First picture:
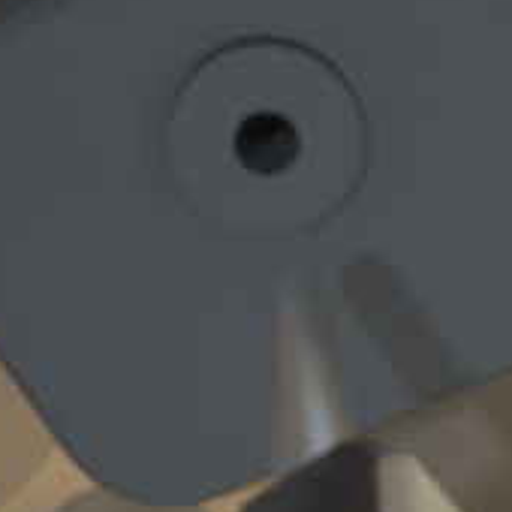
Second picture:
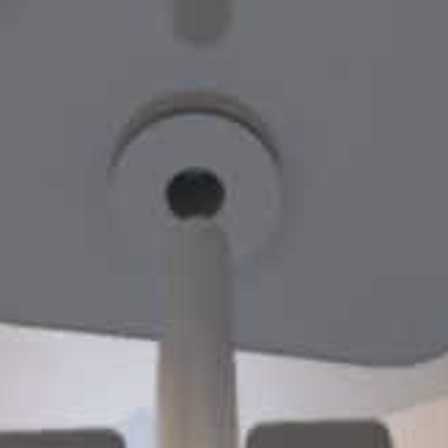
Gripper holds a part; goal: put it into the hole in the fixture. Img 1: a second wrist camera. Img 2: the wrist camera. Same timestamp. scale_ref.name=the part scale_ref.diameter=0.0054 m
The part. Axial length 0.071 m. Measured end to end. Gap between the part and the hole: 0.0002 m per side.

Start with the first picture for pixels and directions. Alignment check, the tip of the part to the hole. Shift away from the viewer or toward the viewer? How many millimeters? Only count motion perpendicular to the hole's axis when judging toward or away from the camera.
2 mm toward

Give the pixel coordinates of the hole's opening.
[266, 143]

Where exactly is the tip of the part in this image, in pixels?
[290, 262]

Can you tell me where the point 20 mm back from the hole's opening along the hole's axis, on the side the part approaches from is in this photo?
[270, 238]

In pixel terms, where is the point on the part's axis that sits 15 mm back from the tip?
[302, 354]

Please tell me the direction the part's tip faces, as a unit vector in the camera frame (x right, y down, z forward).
[-0.11, -0.60, 0.79]

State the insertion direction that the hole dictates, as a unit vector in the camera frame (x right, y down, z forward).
[-0.08, -0.61, 0.79]

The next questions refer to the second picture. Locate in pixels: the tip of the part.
[197, 247]

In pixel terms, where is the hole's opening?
[195, 195]

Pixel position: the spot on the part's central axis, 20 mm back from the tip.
[196, 340]

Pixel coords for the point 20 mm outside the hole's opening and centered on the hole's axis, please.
[200, 269]

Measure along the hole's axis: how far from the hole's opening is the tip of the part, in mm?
20 mm

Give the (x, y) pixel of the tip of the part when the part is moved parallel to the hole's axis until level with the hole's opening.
[192, 173]

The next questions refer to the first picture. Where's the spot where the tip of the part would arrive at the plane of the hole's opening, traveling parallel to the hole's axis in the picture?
[284, 162]
